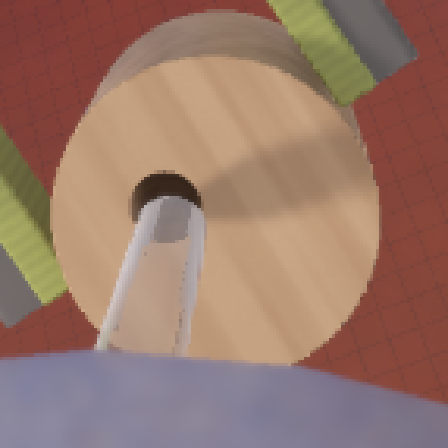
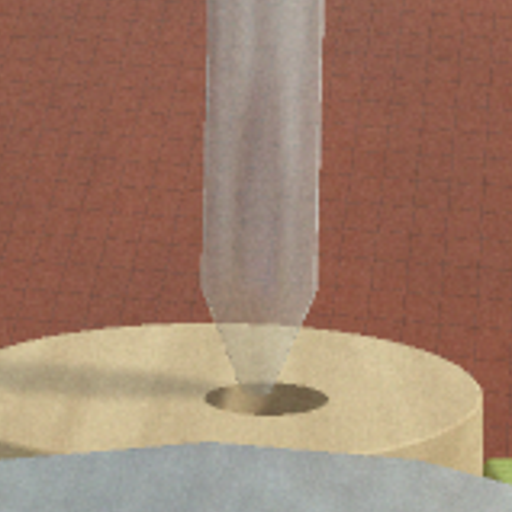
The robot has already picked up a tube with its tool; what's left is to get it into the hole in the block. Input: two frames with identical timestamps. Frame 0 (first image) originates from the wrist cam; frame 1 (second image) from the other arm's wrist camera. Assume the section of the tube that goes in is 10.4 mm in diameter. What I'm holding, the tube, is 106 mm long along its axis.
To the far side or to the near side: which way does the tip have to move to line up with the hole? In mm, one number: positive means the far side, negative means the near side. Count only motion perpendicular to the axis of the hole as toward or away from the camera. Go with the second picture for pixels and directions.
-1.5

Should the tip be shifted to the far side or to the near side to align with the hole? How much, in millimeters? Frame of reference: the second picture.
Near side, 1.5 mm

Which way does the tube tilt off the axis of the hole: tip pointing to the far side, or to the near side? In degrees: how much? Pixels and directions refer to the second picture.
0°

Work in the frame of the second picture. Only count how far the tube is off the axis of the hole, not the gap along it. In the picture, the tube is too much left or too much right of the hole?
Too much left

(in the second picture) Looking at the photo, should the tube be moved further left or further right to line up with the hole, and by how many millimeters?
Further right, 0.9 mm

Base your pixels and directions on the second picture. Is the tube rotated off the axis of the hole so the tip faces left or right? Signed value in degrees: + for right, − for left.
-1
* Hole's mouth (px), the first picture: (165, 207)
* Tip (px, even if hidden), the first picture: (176, 213)
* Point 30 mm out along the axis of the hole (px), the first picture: (152, 265)
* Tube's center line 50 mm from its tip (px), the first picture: (147, 328)
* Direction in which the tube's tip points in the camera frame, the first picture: [0.11, -0.08, 0.99]
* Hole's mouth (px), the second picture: (266, 398)
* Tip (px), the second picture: (256, 391)
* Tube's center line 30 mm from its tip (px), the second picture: (264, 62)
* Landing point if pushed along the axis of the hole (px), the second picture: (256, 393)
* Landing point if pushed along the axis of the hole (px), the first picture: (176, 212)
